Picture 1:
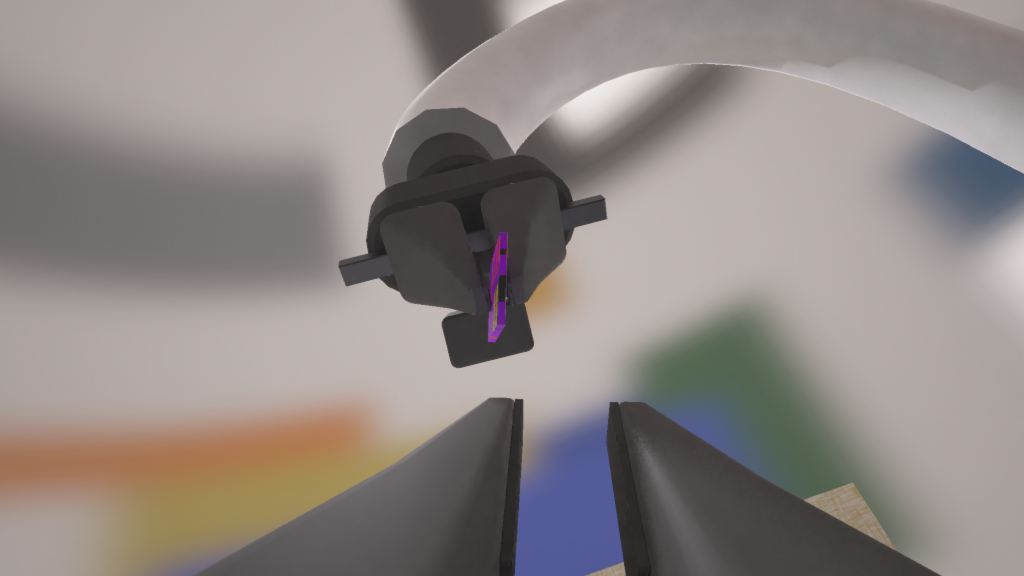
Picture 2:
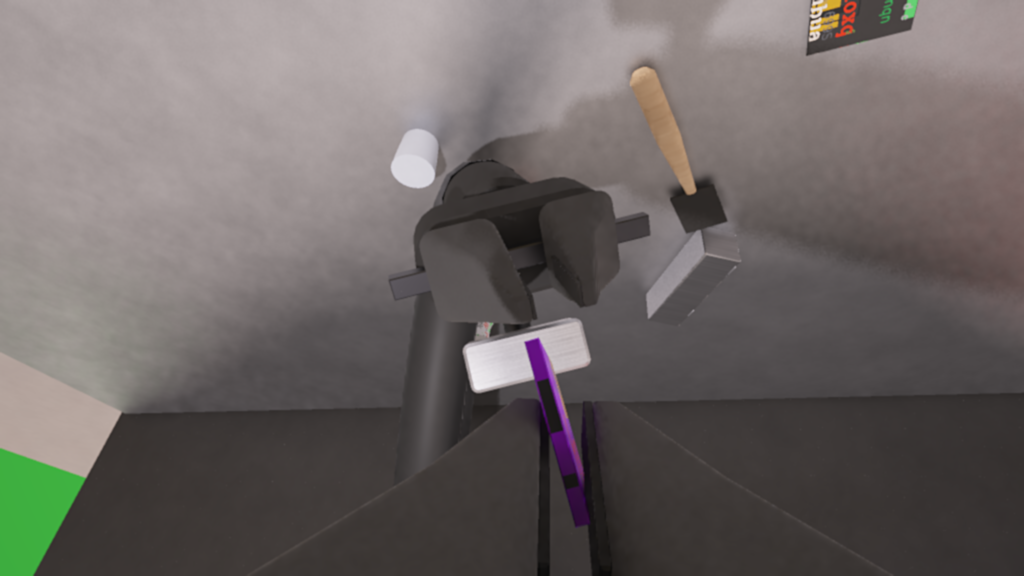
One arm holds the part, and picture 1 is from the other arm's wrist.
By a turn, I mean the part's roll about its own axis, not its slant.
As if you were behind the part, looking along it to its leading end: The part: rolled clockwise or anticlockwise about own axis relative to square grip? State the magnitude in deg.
Anticlockwise, 17°
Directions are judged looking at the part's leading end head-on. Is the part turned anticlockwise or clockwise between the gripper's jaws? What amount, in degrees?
Clockwise, 17°
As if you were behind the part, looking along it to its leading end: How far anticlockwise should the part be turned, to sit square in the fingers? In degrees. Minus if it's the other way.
-17
